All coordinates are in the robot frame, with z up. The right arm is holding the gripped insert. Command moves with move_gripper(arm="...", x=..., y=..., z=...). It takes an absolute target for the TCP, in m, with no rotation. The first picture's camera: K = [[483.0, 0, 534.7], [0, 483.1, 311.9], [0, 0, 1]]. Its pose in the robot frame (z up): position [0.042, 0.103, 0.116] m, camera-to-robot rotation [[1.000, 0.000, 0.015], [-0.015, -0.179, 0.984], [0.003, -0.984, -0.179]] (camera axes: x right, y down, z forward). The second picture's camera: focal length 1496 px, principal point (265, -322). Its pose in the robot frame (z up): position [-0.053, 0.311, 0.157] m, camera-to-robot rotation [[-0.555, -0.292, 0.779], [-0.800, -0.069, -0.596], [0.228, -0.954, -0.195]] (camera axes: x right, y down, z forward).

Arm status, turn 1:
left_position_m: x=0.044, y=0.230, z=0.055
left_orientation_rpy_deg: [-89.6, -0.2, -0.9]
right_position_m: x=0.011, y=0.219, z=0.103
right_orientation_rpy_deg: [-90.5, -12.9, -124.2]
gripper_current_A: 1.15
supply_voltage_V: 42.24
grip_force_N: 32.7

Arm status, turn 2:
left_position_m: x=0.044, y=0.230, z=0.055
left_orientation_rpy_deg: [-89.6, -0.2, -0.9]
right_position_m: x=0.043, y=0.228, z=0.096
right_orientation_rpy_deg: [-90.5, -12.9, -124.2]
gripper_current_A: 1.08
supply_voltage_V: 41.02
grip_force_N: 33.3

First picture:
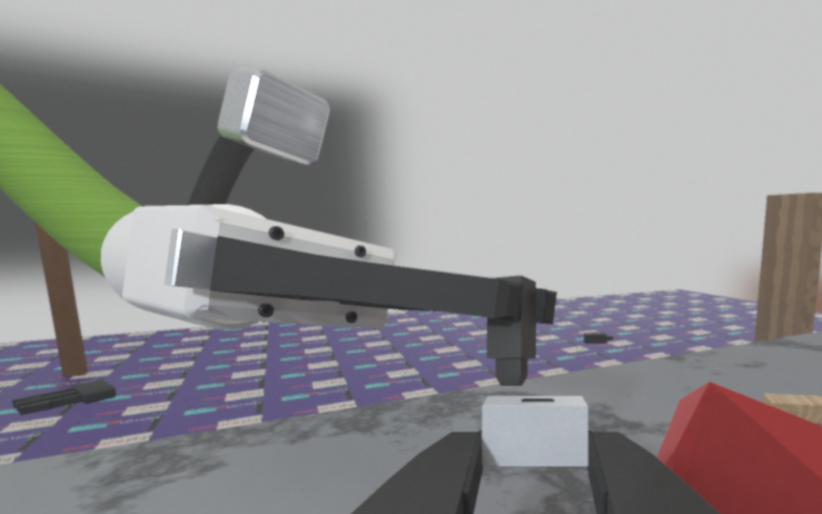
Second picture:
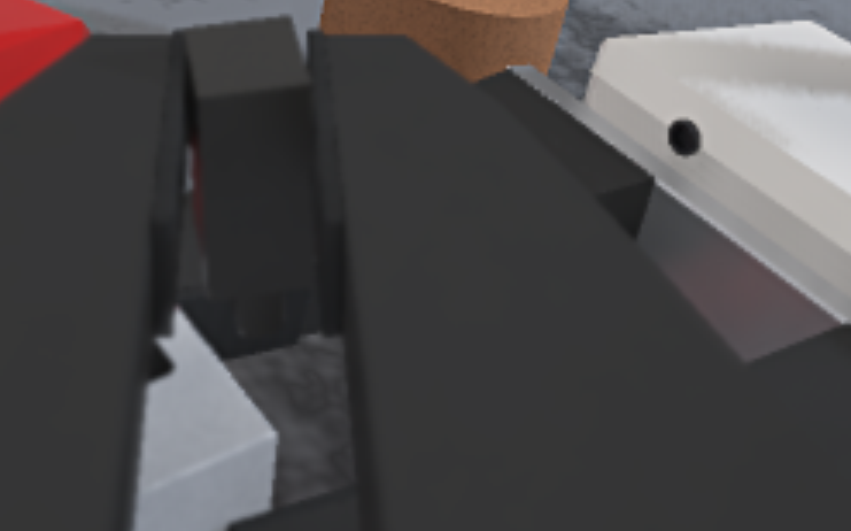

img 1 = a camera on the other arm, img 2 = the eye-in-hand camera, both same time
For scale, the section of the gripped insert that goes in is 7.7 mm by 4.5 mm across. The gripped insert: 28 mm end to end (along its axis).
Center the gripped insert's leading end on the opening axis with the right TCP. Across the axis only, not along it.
move_gripper(arm="right", x=0.050, y=0.237, z=0.094)
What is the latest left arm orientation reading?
[-89.6, -0.2, -0.9]
